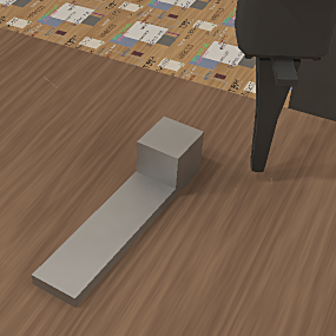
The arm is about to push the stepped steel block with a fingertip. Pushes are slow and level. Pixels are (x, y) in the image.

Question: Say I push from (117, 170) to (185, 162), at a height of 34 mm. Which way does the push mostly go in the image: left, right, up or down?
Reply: right

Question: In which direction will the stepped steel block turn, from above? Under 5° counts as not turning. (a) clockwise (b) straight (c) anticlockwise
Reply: b
